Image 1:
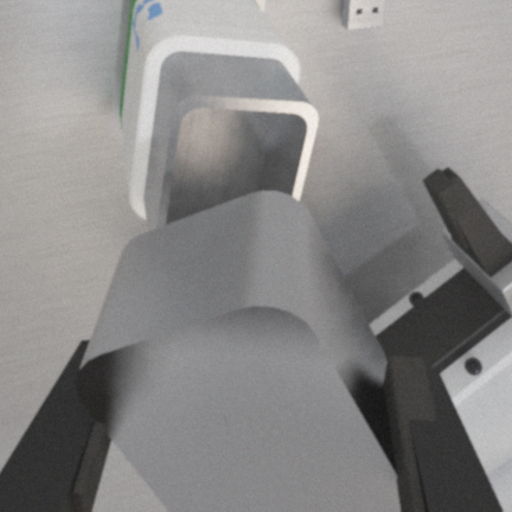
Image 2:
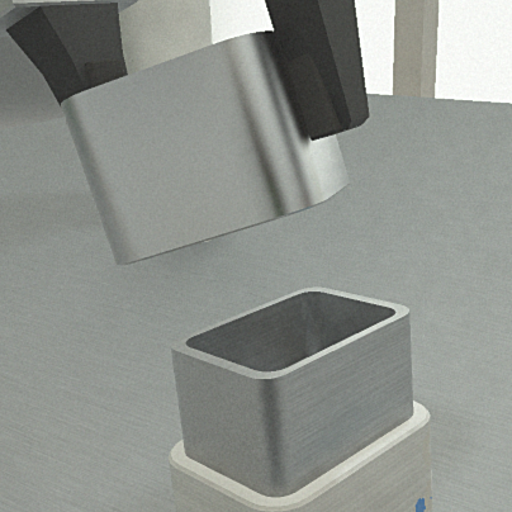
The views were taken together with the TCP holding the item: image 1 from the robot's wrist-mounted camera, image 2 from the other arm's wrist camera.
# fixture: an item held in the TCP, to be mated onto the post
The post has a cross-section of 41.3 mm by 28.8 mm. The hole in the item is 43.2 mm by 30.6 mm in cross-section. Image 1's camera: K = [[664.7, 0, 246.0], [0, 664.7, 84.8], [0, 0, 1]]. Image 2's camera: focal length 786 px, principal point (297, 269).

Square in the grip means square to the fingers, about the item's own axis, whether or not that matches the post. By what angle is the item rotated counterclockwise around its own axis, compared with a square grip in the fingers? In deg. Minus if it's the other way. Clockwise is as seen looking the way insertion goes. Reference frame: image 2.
28
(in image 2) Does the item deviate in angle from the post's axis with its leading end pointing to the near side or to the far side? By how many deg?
10° to the near side
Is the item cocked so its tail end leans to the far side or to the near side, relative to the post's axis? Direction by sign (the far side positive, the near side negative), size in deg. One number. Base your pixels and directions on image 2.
10
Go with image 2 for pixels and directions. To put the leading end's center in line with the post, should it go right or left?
Right
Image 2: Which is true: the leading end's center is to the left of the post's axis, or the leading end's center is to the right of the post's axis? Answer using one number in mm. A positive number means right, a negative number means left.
-6.8
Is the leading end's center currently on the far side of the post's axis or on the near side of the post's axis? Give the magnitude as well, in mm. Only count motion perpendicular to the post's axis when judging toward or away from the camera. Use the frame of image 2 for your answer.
7.8 mm to the near side
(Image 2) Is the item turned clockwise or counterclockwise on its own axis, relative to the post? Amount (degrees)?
36° counterclockwise
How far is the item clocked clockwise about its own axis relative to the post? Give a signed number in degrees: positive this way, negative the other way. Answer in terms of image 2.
-36
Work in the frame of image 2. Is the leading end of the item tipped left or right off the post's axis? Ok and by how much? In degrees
13° right
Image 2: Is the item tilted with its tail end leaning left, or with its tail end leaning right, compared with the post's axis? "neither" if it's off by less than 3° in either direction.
Left
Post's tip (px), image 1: (233, 191)
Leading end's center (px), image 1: (256, 315)
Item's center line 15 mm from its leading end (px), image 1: (252, 386)
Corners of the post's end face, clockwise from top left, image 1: (175, 93), (322, 103), (281, 273), (149, 274)
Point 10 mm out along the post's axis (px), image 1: (244, 221)
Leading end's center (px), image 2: (245, 220)
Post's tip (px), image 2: (293, 326)
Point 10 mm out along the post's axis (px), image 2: (288, 276)
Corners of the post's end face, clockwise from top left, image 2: (161, 345), (312, 284), (418, 308), (266, 383)
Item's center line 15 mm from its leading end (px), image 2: (218, 137)
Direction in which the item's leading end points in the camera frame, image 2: [0.30, 0.95, 0.13]
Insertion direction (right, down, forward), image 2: [0.08, 0.95, 0.29]
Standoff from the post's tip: 23.3 mm
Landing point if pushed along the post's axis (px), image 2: (258, 345)
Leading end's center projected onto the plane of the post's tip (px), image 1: (230, 234)
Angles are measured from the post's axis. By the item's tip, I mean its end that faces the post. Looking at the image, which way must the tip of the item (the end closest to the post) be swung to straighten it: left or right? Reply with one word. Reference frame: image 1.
left
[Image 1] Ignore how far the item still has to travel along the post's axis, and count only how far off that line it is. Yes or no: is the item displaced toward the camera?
No
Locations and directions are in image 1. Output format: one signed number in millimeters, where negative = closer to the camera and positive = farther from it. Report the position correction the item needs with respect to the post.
-9.8
